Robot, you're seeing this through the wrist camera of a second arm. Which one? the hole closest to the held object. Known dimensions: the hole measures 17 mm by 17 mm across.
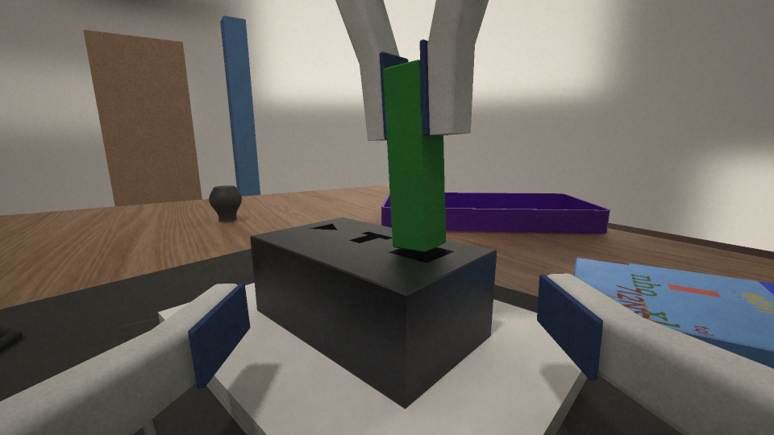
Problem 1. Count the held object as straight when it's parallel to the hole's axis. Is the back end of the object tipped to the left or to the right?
left
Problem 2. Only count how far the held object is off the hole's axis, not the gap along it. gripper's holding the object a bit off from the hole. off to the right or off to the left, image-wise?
to the left
